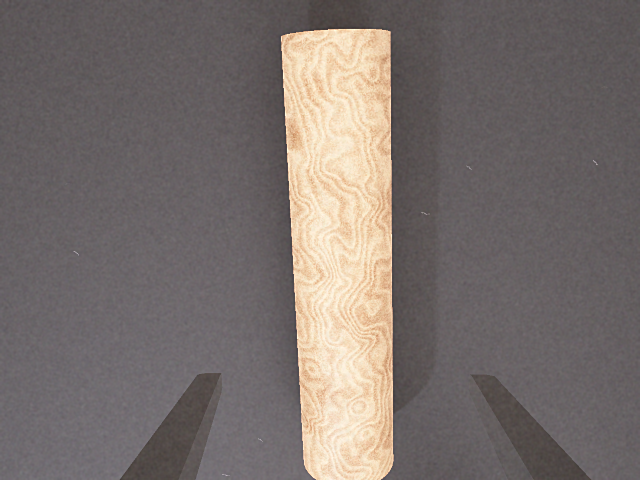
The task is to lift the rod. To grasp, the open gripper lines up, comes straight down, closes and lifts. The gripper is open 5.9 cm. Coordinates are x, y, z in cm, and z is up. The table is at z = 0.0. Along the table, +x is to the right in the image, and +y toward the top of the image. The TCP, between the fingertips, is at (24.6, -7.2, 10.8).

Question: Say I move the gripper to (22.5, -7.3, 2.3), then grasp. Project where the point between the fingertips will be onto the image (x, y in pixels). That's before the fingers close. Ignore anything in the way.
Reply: (281, 271)

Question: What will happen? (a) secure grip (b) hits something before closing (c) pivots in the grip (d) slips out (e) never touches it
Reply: b

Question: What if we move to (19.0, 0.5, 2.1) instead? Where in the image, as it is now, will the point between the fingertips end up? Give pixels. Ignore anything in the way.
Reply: (177, 61)

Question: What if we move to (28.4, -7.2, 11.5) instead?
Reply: (513, 395)
